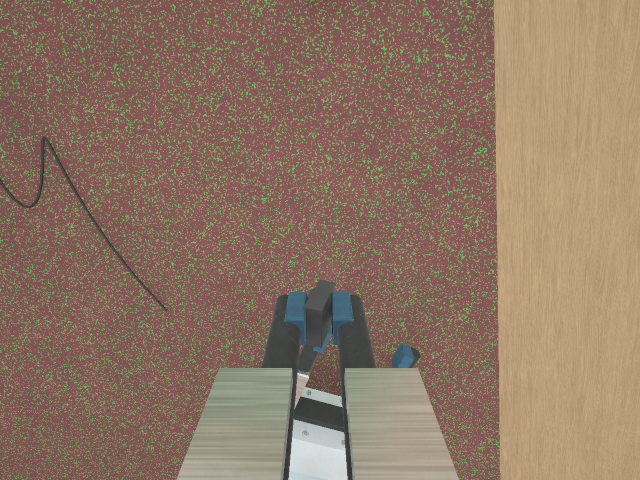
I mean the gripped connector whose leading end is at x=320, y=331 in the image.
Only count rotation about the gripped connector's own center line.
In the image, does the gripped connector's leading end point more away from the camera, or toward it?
Away
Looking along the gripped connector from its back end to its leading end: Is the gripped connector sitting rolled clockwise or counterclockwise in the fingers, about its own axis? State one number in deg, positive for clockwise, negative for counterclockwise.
18
